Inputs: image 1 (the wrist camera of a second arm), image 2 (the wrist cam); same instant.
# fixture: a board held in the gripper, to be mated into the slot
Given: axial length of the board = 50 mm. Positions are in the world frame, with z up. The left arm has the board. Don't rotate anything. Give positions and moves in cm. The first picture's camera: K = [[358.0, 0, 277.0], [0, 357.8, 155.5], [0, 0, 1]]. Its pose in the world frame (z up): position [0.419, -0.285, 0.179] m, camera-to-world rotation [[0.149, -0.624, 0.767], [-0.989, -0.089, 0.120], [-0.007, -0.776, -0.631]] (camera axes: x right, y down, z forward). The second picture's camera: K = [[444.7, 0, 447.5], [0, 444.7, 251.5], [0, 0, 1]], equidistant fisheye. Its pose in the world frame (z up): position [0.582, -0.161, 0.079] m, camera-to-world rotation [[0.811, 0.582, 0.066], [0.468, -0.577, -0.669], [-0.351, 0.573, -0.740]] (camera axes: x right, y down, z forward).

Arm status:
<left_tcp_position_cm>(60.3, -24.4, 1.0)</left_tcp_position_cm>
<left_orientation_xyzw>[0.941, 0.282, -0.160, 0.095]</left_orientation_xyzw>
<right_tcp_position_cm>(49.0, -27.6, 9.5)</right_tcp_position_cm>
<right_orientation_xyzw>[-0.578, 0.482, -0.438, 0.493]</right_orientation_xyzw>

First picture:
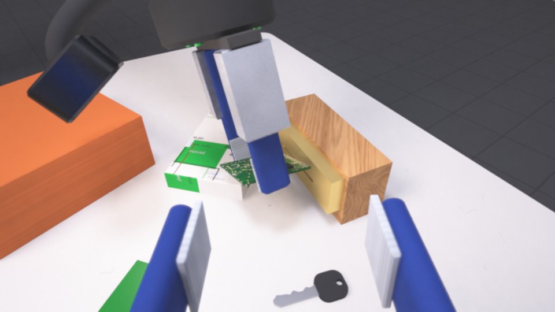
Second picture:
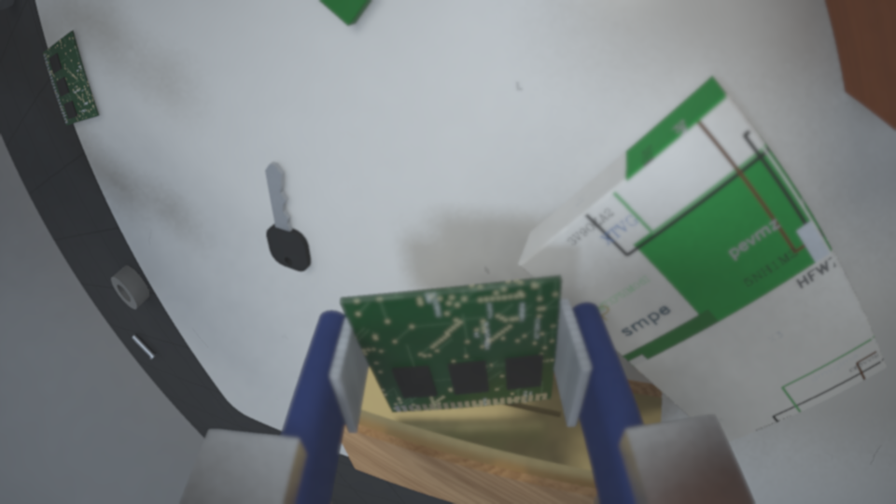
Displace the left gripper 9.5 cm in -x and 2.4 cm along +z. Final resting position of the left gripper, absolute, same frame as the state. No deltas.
(50.8, -24.4, 3.4)
